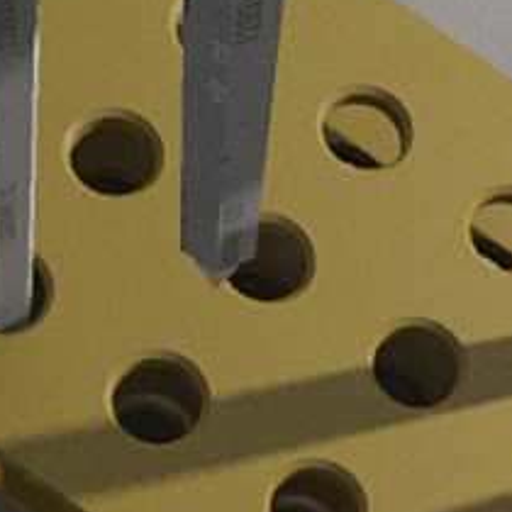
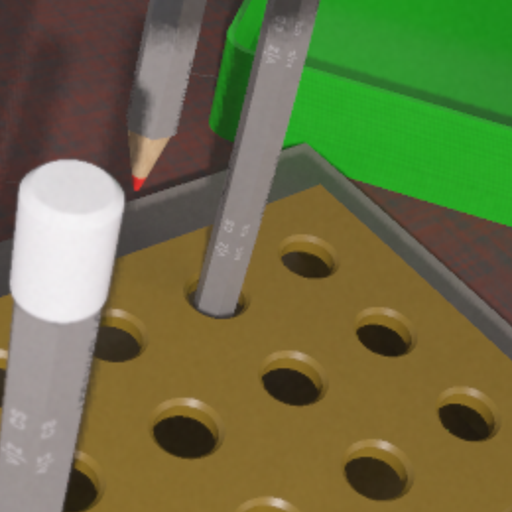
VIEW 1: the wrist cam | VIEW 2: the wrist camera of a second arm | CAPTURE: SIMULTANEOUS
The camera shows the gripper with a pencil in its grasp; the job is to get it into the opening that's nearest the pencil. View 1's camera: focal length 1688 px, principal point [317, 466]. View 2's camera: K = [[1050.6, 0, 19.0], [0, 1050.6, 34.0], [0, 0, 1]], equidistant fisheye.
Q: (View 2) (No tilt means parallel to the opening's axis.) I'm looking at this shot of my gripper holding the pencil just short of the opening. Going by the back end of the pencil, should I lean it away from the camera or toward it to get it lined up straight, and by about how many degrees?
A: Toward the camera, 5°

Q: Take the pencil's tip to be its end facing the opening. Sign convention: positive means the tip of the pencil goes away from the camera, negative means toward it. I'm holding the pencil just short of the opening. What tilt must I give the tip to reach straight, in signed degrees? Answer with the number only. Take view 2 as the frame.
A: 5

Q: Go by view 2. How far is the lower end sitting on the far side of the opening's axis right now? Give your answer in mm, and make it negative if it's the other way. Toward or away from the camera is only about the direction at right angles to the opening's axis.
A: -3

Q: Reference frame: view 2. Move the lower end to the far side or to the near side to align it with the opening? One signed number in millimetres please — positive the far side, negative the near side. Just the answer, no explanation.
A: 3

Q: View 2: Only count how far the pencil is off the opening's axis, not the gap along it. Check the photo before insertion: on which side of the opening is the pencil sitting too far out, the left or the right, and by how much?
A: The left, 1 mm

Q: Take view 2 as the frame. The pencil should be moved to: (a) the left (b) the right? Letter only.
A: b

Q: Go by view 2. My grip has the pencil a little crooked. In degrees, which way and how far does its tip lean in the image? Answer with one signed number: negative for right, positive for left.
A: 2°

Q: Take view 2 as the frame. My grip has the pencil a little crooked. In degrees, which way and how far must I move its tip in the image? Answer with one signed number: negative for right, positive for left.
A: -2°
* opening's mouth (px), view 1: [157, 398]
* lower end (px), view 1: [215, 283]
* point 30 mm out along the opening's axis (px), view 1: [176, 324]
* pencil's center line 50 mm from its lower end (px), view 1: [229, 74]
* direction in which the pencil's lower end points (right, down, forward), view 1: [-0.08, 0.30, 0.95]
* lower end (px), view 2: [136, 188]
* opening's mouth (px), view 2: [112, 334]
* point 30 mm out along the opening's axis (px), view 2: [133, 235]
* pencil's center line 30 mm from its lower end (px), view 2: [167, 49]
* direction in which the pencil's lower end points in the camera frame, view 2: [-0.12, 0.88, 0.46]
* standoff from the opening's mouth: 45 mm
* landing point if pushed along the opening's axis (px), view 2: [105, 345]
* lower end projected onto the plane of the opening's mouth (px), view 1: [181, 400]
